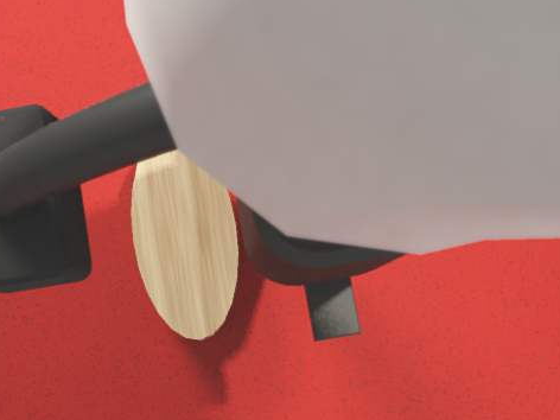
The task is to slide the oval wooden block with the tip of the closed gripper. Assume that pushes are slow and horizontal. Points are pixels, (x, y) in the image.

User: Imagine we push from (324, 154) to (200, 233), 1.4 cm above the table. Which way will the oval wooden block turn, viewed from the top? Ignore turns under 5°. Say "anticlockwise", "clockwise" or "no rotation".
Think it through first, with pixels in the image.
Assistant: In the image, it goes mostly left.
The center of mass is at (186, 238).
The push's line passes through the center of mass.
Pushing left, through the center of mass, slides it with almost no turn.
Answer: no rotation
